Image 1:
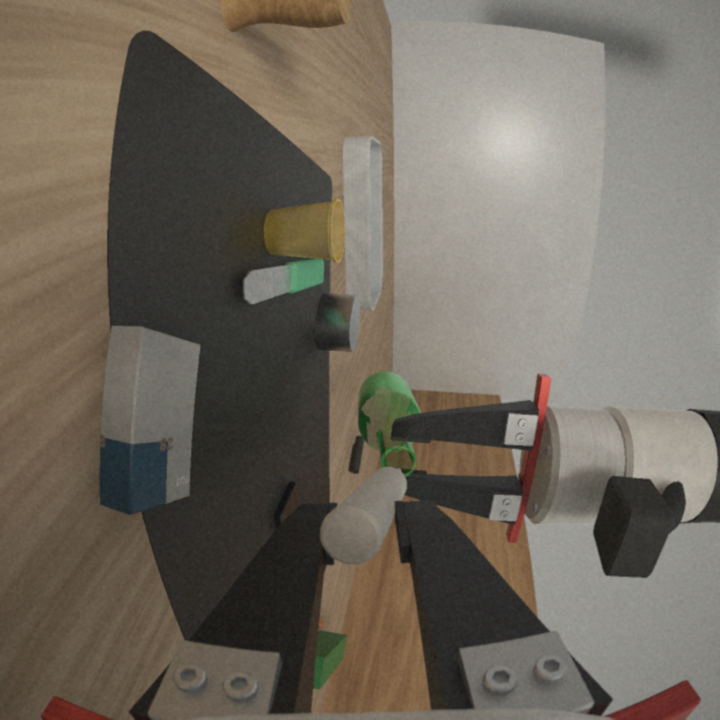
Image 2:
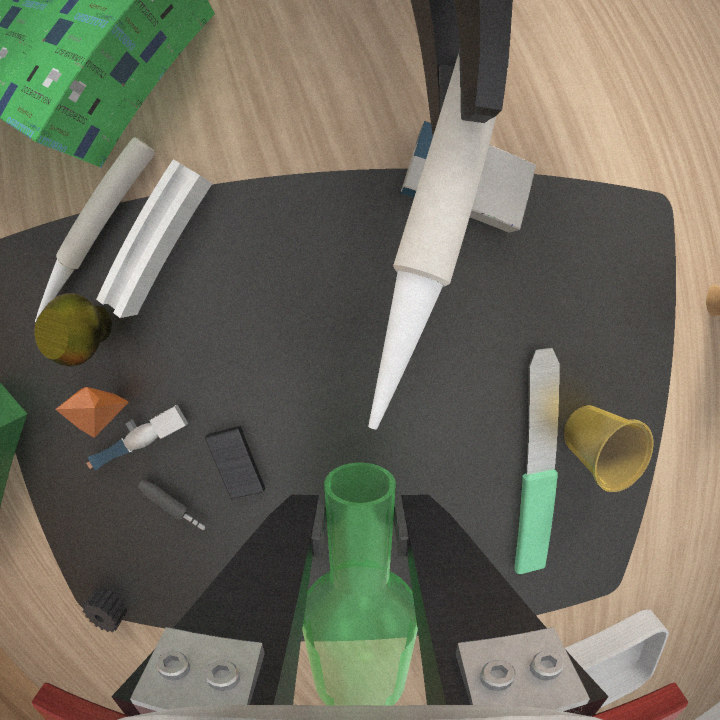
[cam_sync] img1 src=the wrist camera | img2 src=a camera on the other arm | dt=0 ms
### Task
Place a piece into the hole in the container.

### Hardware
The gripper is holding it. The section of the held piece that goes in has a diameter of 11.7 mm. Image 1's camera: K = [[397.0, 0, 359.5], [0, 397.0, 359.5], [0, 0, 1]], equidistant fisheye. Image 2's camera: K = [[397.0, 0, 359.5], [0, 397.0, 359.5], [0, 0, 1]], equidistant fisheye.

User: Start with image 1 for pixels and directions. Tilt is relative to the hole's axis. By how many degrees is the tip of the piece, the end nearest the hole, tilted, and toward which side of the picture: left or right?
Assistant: 7° to the right
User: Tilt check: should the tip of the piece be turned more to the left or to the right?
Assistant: left
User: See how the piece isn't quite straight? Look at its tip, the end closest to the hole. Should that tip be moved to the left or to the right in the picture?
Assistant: Left
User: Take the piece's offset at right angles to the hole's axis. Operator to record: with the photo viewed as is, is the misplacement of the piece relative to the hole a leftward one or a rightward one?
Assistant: Leftward
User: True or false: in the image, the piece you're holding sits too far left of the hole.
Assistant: True
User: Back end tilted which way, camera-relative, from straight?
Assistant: Toward the camera.
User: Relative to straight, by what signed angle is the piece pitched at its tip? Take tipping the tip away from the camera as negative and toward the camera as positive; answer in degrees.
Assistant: -20°
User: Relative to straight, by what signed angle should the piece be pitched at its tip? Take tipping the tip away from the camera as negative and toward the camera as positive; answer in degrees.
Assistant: +20°
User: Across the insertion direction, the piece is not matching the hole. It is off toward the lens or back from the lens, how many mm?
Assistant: Toward the lens, 4 mm.
